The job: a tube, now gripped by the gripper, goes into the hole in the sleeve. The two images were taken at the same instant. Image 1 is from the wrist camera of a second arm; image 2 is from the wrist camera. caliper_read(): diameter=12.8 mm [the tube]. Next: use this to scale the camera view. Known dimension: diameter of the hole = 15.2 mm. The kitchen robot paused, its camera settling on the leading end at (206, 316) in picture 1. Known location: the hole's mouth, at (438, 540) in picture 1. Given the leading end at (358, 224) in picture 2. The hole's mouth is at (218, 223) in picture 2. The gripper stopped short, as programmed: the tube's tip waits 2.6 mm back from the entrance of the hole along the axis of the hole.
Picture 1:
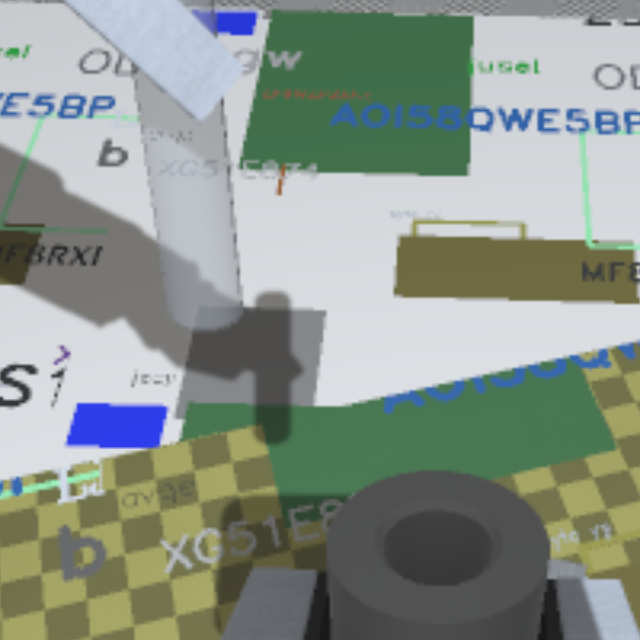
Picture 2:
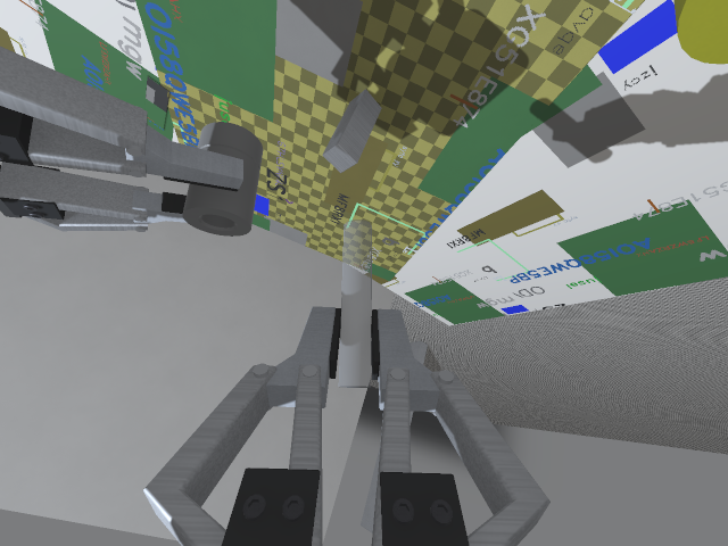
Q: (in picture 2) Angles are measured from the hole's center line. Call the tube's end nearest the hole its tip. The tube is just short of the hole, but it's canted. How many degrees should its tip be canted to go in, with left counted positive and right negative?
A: -1.5°

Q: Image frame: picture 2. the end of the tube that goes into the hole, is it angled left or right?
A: left

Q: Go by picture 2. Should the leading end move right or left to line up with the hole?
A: Left

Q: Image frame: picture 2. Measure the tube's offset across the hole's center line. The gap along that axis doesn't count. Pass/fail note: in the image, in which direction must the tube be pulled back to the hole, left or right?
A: Left

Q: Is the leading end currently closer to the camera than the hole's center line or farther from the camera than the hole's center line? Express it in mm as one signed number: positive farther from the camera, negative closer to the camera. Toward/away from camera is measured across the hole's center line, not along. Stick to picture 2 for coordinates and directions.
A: -25.9

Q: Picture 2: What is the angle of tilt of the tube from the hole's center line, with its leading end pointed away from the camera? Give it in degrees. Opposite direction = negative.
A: -1.4

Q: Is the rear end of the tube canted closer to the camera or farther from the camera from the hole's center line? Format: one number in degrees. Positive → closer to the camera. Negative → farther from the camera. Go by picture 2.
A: -1.4

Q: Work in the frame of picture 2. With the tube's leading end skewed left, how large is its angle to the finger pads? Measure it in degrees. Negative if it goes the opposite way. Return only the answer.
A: 1.2
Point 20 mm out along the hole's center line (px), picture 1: (443, 420)
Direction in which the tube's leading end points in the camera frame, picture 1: [-0.05, 0.77, 0.63]
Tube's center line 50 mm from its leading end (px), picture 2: (355, 336)
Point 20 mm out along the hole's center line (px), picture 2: (210, 262)
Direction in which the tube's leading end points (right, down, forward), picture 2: [0.01, -0.96, 0.28]
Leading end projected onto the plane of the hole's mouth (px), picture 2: (358, 219)
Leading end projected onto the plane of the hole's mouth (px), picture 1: (208, 329)
